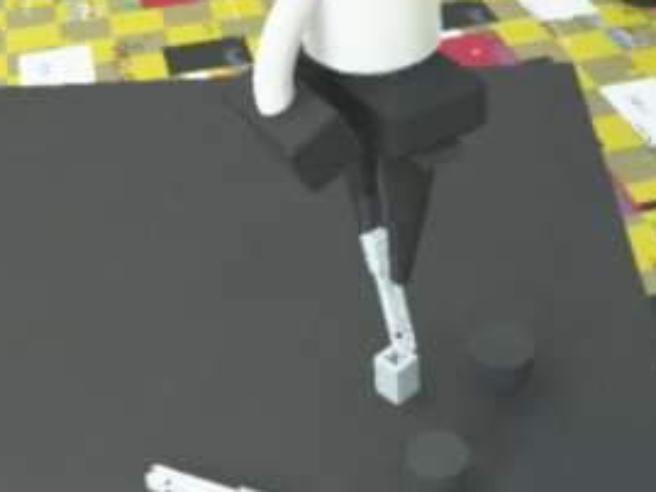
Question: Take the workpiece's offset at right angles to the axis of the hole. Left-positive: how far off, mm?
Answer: -5 mm

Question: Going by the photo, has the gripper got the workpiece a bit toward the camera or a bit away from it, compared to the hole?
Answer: A bit toward the camera, 8 mm.

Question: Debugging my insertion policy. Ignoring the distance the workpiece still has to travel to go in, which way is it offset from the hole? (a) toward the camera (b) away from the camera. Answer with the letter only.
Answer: a

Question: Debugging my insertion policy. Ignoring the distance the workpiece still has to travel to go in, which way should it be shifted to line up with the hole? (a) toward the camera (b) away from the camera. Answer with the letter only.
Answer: b

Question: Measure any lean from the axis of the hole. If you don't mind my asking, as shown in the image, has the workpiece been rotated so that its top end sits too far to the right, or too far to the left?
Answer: Its top end sits 9° too far to the left.

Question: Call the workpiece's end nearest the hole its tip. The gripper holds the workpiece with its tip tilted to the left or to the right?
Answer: The tip is tilted to the right.

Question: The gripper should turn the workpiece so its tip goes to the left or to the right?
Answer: So the tip goes to the left.

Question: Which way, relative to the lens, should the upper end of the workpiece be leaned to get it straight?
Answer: Toward the lens

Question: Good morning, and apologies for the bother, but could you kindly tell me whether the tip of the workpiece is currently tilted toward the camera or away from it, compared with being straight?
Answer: Toward

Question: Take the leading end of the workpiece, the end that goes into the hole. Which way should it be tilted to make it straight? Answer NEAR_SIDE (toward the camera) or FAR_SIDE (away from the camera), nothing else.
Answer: FAR_SIDE
